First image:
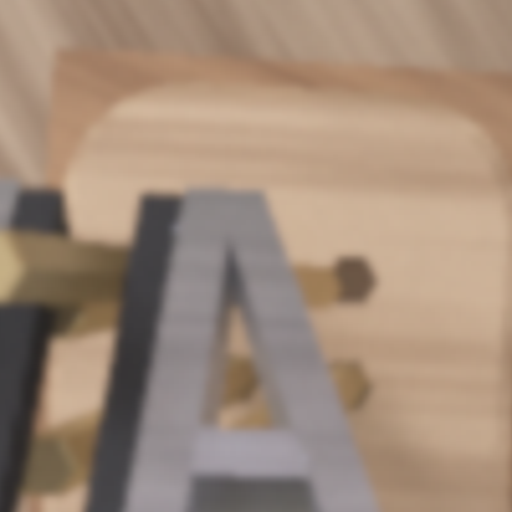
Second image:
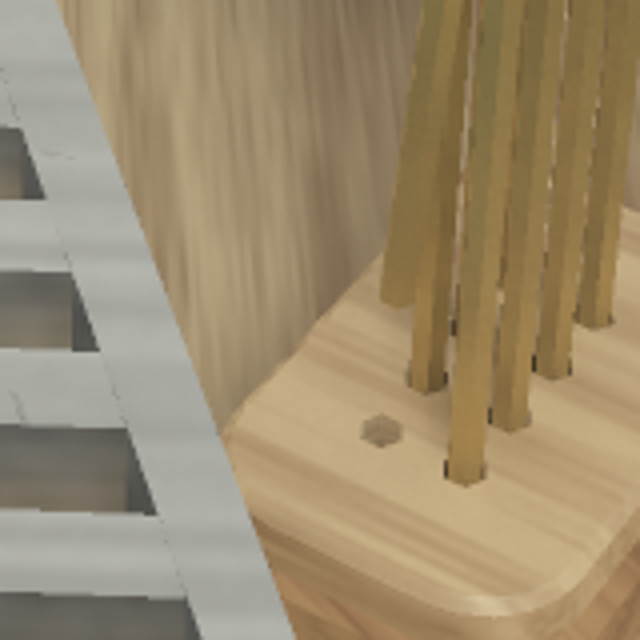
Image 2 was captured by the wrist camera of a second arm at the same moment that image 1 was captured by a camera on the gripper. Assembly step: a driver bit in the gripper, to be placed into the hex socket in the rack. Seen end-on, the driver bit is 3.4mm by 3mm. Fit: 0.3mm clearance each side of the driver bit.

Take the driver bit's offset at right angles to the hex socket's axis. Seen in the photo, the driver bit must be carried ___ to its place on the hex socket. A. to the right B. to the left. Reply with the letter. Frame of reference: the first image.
A

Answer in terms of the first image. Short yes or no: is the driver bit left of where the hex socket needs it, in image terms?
Yes

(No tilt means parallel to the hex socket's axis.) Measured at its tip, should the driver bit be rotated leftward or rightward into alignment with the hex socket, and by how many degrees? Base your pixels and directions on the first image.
Leftward, 5°

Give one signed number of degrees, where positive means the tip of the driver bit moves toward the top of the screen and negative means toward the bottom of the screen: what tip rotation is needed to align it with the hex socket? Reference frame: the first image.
3

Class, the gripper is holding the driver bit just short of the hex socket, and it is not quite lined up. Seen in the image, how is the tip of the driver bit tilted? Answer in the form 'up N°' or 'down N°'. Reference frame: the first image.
down 3°

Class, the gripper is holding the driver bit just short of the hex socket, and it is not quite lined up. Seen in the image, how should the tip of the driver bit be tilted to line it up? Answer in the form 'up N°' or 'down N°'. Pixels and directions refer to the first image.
up 3°
